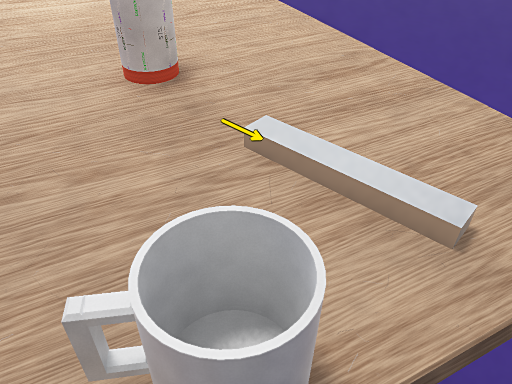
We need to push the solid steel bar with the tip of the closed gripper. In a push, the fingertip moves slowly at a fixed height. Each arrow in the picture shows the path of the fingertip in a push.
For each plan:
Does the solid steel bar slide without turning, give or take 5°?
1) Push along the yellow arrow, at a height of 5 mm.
Yes
